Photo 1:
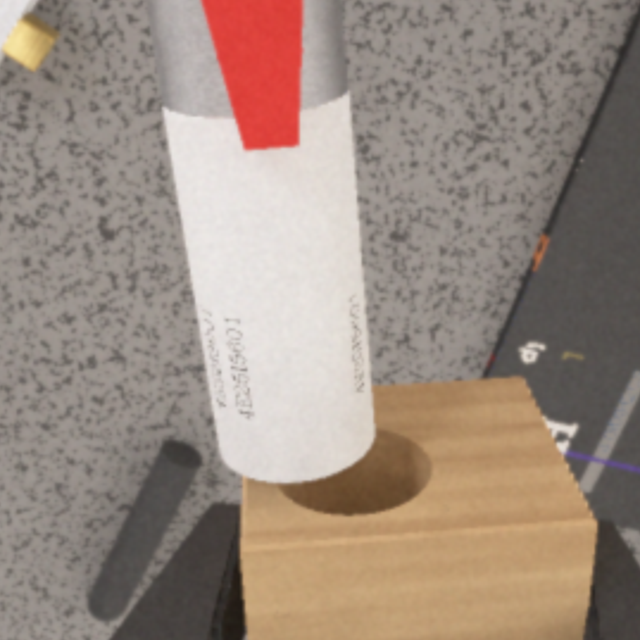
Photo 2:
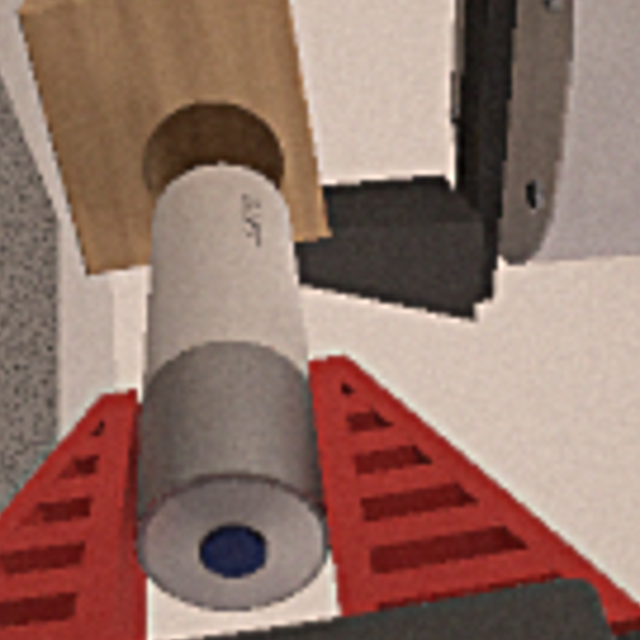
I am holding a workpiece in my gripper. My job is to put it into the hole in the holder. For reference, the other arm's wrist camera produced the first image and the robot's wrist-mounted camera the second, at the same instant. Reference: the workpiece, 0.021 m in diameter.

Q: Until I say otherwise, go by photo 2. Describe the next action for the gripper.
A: Tilt the workpiece's tail end 3° toward the camera, pivoting on its tip. Move the workpiece 1.4 mm left and 7.3 mm toward the camera. Then guide it straight in.
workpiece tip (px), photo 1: [298, 439]
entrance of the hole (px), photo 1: [353, 468]
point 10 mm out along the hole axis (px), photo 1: [351, 405]
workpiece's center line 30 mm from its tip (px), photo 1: [273, 232]
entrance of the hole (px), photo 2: [213, 167]
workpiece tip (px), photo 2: [221, 225]
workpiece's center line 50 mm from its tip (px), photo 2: [229, 429]
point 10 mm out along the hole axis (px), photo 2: [212, 194]
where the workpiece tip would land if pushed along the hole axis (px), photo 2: [221, 210]
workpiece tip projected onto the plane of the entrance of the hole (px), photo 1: [299, 471]
